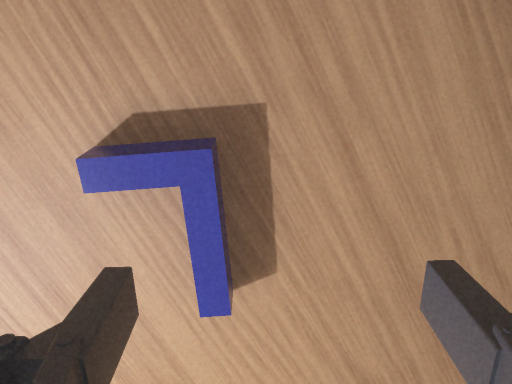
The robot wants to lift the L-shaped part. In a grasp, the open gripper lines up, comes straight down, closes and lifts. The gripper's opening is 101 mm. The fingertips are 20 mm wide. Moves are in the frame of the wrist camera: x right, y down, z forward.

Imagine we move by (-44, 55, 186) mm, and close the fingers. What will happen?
It's held firmly, and lifts cleanly.

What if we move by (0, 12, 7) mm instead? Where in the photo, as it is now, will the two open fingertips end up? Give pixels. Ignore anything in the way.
(141, 319) and (414, 313)

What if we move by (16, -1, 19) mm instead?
(189, 278) and (443, 273)

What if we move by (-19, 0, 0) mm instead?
(82, 291) and (369, 285)
